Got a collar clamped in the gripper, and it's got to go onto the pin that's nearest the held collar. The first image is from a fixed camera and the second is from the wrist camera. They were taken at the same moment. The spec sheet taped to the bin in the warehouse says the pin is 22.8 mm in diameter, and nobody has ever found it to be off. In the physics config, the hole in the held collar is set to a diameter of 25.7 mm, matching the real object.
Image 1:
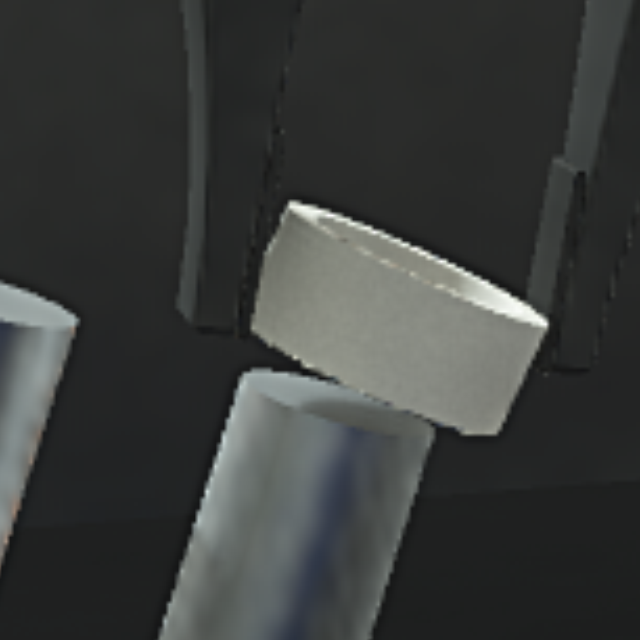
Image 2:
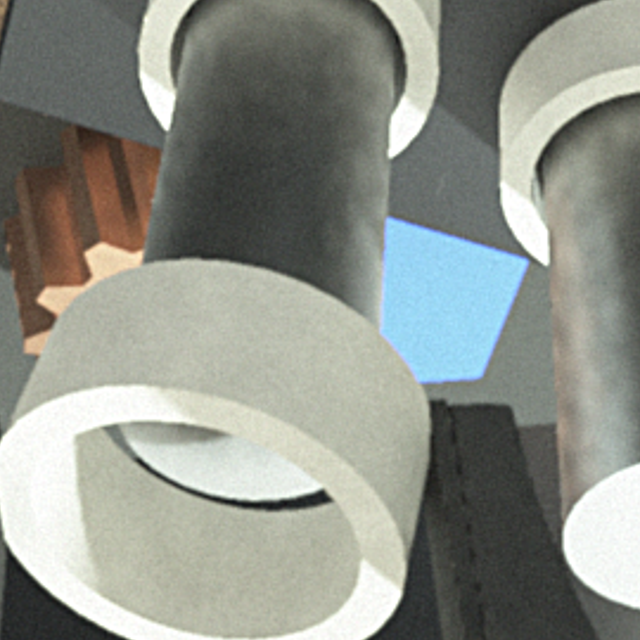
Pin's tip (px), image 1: (338, 403)
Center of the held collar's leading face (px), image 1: (367, 374)
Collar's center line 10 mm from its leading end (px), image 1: (405, 293)
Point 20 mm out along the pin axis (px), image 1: (391, 236)
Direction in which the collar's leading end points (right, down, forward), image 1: [-0.42, 0.90, -0.07]
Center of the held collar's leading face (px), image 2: (236, 407)
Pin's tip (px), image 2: (245, 415)
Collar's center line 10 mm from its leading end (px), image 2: (205, 501)
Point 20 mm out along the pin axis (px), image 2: (221, 605)
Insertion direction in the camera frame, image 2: [0.07, -0.71, 0.70]
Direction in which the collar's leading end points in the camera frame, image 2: [0.21, -0.70, 0.69]
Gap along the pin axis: 5 mm
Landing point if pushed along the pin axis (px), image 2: (242, 362)
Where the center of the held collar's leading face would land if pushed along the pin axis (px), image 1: (353, 418)

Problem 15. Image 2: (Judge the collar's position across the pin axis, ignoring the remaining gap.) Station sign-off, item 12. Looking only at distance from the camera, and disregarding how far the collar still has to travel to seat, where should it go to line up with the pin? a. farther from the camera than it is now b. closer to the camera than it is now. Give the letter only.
a

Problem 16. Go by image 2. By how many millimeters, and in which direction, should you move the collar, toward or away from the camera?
6 mm away from the camera

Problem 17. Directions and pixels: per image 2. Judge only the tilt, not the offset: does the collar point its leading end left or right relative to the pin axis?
Right

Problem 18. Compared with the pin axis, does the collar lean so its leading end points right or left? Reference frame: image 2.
Right

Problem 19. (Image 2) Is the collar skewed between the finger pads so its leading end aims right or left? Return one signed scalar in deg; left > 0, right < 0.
-15

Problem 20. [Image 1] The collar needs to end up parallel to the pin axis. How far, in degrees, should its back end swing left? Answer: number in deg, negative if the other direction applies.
8
